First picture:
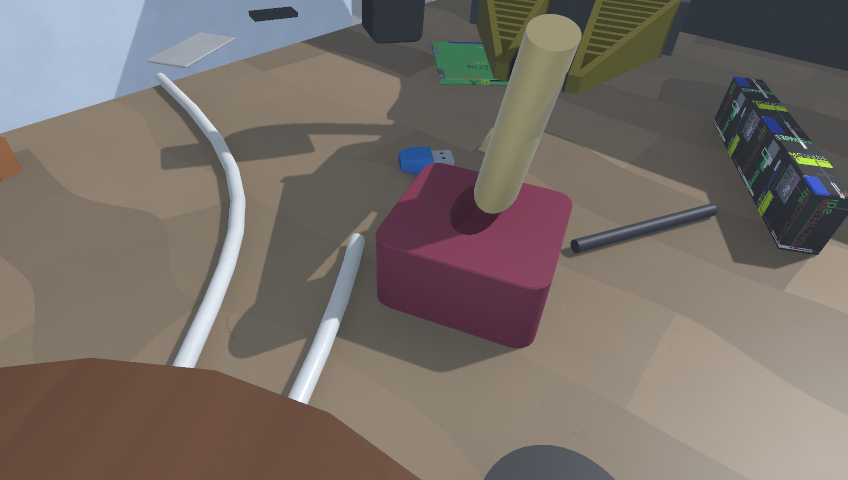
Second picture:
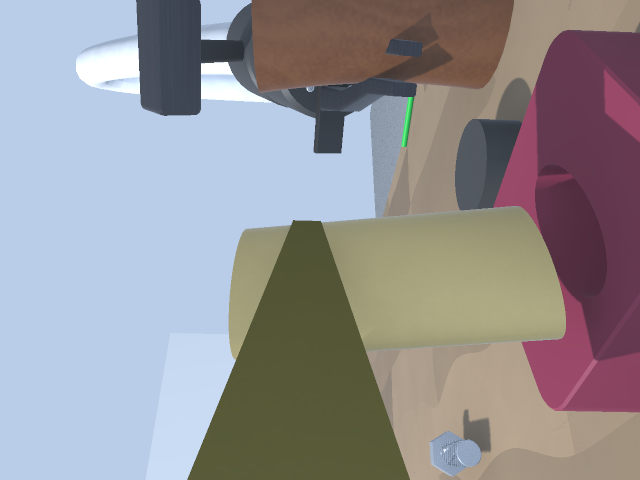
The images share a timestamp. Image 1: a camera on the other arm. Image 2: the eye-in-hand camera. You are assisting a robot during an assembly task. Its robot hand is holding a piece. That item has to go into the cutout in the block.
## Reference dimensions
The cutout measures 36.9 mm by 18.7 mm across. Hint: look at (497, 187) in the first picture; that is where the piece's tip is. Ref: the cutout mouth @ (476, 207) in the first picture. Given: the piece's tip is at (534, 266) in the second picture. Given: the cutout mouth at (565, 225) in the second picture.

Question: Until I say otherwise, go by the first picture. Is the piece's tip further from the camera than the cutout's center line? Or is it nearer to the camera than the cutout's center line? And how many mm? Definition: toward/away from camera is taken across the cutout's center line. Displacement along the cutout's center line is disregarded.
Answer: Further, 5.6 mm
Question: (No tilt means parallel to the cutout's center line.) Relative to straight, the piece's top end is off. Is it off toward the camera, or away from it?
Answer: toward
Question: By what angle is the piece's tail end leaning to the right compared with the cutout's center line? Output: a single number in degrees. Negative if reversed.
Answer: 8
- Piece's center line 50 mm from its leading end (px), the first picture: (540, 68)
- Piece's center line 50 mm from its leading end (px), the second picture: (298, 284)
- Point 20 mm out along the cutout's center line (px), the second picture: (472, 222)
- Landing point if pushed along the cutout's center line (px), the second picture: (567, 267)
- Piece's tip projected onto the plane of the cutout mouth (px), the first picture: (494, 201)
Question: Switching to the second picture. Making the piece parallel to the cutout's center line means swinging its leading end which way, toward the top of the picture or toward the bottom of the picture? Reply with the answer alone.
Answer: Down
